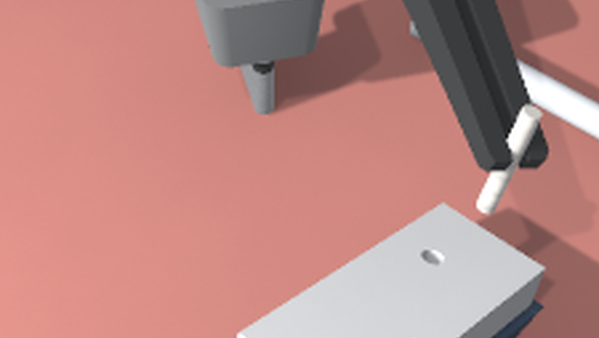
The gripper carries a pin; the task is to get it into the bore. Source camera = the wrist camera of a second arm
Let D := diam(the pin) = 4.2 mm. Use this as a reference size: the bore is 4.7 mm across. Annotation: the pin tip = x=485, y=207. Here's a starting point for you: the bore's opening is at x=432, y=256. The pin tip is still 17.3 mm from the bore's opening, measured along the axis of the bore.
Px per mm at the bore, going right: 4.6
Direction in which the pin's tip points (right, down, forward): [-0.33, 0.73, 0.61]
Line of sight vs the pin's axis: 52 degrees
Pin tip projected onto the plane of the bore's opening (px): x=462, y=269
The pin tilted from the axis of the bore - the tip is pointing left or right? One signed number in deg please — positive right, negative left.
-5
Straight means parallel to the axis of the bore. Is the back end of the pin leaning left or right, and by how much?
Right, 5°
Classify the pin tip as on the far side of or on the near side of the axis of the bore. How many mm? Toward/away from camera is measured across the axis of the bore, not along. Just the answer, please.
1 mm to the near side
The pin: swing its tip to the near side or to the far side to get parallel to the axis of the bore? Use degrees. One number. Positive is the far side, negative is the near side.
-5
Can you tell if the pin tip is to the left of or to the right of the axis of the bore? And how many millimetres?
7 mm right
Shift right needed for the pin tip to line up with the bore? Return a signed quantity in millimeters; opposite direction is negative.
-7
